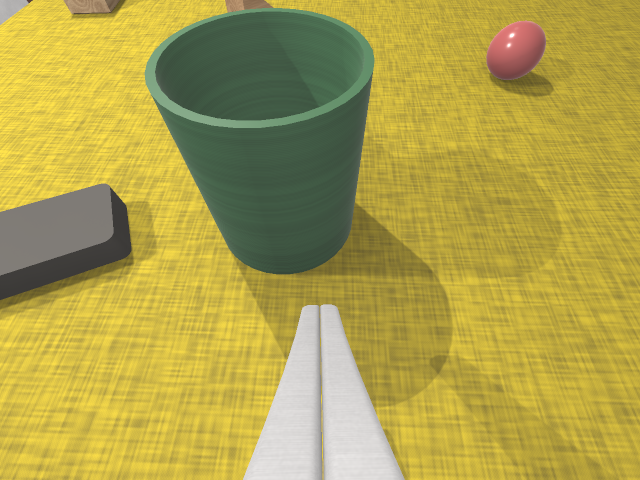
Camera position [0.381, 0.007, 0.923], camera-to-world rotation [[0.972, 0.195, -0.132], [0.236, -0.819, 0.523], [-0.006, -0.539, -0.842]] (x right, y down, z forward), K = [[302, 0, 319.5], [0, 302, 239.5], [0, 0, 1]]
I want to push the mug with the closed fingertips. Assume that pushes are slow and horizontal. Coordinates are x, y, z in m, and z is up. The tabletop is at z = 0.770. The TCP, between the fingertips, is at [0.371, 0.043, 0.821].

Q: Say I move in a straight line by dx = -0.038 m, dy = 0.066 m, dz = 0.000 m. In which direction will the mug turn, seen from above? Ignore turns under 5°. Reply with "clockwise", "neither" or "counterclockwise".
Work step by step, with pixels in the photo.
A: The push goes from [319, 309] to [276, 163].
In the photo, it goes mostly up.
The center of mass is at [273, 161]. Projected to the push's height, it's at [271, 147].
The push's line passes through the center of mass.
Pushing up, through the center of mass, slides it with almost no turn.
Answer: neither

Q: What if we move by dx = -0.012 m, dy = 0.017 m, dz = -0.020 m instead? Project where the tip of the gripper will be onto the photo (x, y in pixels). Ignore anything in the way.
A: [303, 284]

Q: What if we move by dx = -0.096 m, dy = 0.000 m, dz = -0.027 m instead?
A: [121, 283]

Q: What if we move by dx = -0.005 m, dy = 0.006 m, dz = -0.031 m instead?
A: [312, 318]

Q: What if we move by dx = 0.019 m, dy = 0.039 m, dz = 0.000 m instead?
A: [387, 231]

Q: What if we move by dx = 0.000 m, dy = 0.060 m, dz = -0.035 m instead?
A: [345, 230]

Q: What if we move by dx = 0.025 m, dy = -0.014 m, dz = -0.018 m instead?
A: [378, 377]
